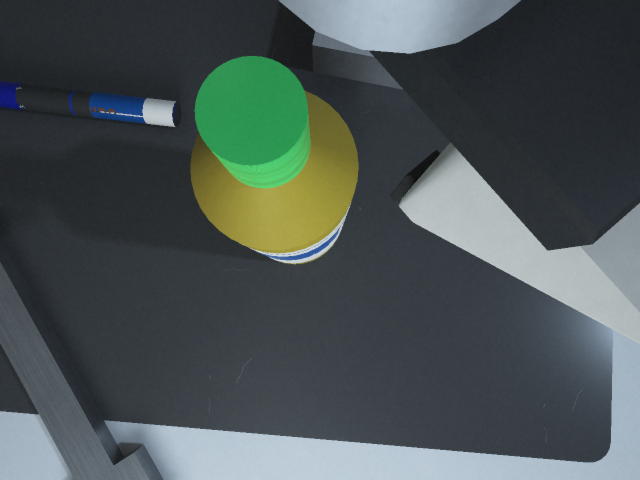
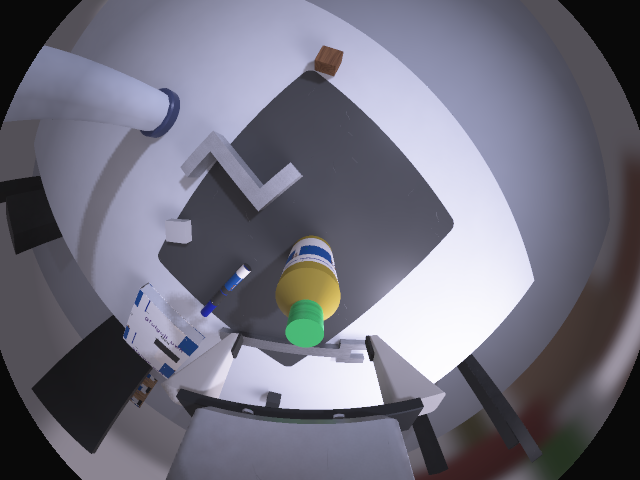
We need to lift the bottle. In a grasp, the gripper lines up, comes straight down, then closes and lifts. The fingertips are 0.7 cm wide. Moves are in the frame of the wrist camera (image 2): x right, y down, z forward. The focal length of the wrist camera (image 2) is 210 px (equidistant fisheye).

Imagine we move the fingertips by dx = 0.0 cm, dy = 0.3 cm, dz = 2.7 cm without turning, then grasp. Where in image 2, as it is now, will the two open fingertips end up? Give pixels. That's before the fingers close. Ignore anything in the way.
(255, 325) and (358, 326)

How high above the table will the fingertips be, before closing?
17.1 cm

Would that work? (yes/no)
yes

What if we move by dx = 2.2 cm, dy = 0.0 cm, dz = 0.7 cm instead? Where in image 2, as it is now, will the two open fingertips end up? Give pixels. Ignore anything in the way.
(277, 335) and (394, 331)

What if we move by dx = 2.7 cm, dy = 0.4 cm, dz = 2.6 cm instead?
(288, 329) and (391, 325)

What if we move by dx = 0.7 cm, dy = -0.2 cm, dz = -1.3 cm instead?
(245, 344) and (381, 345)
